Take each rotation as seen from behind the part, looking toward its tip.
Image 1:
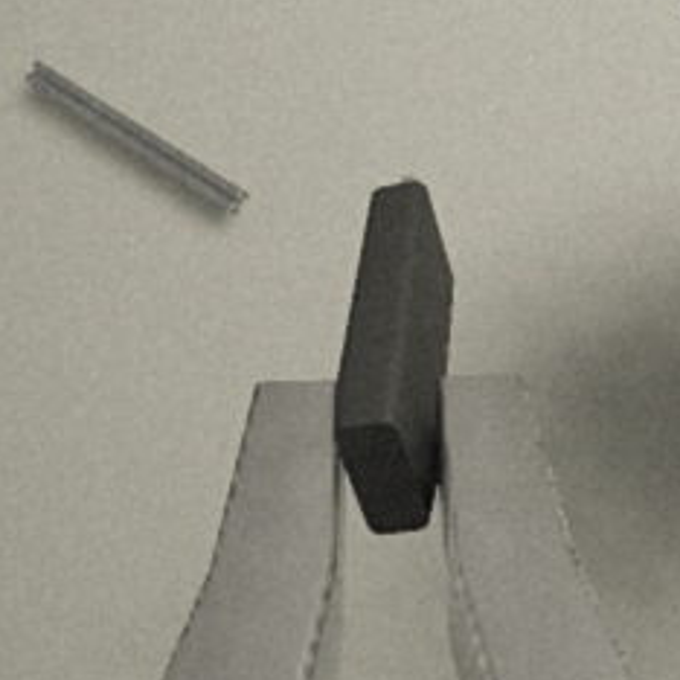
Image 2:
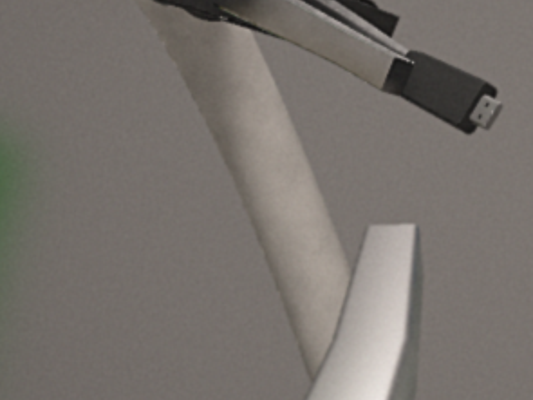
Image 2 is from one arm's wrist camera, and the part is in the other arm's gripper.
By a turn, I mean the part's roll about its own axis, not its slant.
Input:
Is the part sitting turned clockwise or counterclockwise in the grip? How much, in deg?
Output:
13.5° counterclockwise
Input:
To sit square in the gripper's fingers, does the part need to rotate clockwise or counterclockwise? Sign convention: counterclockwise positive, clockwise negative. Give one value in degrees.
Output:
-13.5
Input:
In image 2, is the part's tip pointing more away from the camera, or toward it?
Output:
Toward
